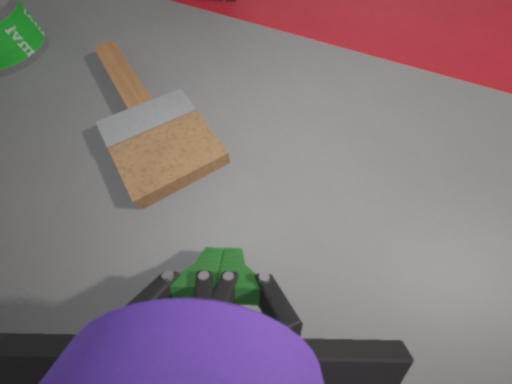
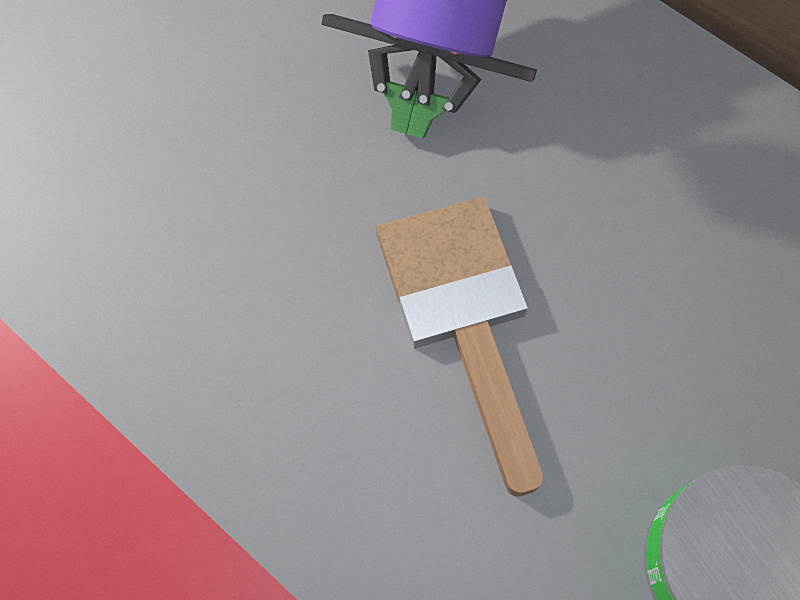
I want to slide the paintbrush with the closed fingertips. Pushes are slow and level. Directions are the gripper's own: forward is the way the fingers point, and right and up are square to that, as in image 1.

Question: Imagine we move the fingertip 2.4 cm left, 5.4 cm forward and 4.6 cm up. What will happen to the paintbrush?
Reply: It slides, and turns counterclockwise by about 5° (seen from above).

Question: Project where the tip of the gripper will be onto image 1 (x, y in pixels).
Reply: [198, 146]

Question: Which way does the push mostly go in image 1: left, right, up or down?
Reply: up

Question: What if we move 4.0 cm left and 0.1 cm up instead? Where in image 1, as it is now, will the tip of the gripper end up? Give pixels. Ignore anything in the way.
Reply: [147, 252]
